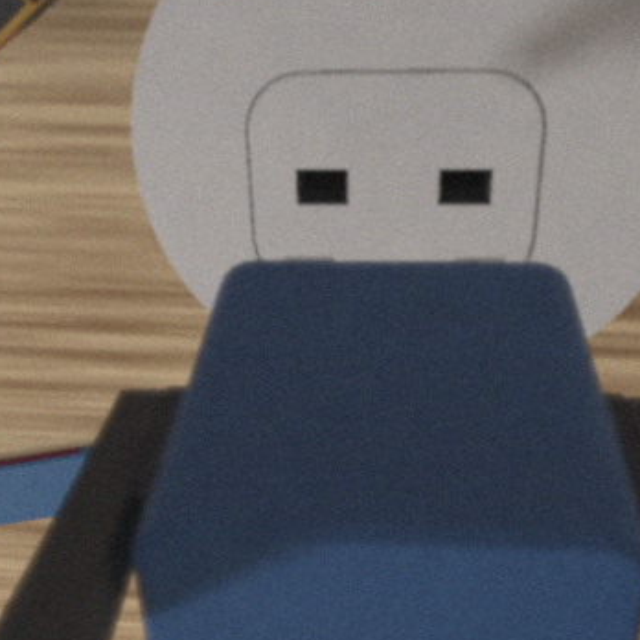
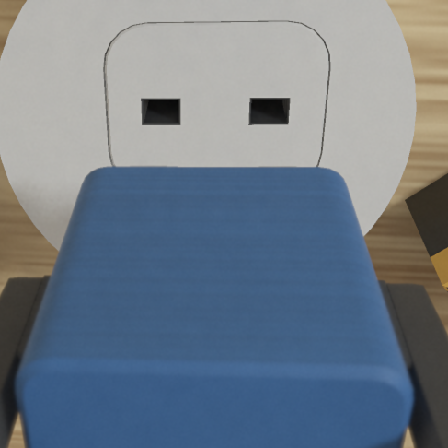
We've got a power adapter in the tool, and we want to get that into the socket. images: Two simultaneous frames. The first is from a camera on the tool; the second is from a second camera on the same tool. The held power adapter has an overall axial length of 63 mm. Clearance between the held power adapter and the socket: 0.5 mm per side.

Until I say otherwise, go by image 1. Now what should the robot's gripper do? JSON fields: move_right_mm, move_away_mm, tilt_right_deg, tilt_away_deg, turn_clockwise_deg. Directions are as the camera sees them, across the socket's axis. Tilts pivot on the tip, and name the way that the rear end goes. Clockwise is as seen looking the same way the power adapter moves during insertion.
{"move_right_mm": -0.3, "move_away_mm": 0.3, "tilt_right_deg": 0, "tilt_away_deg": 0, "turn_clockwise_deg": 0}
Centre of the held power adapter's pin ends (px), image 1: [393, 269]
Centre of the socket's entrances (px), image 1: [393, 187]
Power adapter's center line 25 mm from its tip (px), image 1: [391, 370]
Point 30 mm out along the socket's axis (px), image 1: [391, 273]
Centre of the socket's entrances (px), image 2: [214, 111]
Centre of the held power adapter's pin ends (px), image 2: [212, 175]
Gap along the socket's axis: 0.0294 m
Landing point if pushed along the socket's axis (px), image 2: [213, 113]
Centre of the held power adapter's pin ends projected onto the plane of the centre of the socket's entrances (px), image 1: [394, 185]
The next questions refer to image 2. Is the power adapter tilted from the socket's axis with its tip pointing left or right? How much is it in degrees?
0°
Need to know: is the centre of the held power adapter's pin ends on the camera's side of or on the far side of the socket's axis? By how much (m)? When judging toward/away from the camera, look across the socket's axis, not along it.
0.0003 m to the far side
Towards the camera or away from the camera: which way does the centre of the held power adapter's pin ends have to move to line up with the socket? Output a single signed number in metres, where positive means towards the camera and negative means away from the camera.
0.0003
